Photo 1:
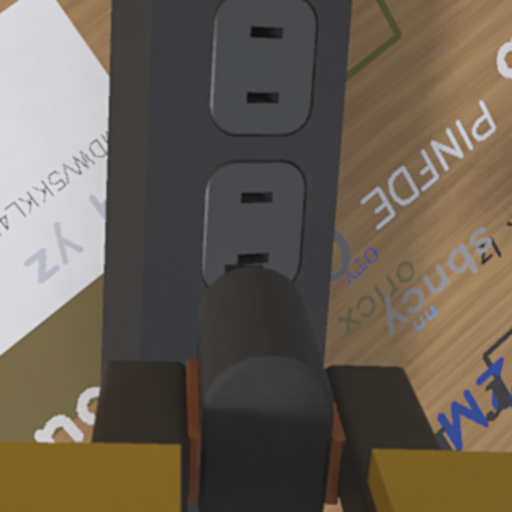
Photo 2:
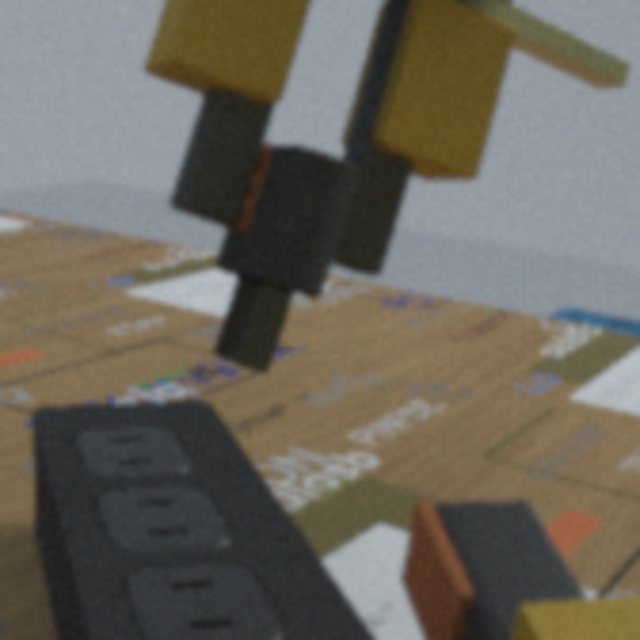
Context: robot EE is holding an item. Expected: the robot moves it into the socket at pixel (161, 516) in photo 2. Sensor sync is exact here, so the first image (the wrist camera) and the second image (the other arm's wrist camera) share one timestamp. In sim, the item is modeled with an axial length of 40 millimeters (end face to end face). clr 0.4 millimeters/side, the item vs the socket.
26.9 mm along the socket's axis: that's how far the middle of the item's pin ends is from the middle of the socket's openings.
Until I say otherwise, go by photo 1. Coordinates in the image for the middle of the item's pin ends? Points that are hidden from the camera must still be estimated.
x=241, y=302

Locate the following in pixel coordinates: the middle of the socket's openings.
x=255, y=228

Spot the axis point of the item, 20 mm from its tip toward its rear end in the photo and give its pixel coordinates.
x=251, y=370

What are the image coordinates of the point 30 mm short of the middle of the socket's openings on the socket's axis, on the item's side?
x=330, y=270

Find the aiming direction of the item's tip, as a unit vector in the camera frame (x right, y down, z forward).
[0.00, -0.33, 0.94]

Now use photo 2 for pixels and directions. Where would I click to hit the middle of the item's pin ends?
x=239, y=364

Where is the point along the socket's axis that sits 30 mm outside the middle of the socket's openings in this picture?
x=166, y=360

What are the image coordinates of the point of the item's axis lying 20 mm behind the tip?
x=272, y=260

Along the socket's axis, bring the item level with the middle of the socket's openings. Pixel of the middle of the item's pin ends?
x=232, y=499

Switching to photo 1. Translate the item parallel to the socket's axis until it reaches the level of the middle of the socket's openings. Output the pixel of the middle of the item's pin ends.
x=185, y=258

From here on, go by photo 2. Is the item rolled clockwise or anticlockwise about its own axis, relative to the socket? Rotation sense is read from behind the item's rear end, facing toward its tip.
Anticlockwise

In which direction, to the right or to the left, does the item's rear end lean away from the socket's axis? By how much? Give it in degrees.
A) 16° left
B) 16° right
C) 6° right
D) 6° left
B

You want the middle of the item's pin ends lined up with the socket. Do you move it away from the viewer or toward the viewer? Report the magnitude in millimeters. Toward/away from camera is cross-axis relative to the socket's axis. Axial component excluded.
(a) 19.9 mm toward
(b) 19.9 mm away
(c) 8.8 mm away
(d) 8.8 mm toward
d

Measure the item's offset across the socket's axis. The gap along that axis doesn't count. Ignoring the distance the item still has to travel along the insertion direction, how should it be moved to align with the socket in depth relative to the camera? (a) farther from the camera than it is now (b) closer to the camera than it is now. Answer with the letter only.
b

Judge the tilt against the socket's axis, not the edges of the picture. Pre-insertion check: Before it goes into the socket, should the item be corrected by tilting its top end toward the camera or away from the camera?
Its top end should be tilted 15° toward the camera.

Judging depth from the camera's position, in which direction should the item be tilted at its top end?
Toward the camera's position

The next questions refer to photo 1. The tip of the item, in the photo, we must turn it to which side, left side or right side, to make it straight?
left
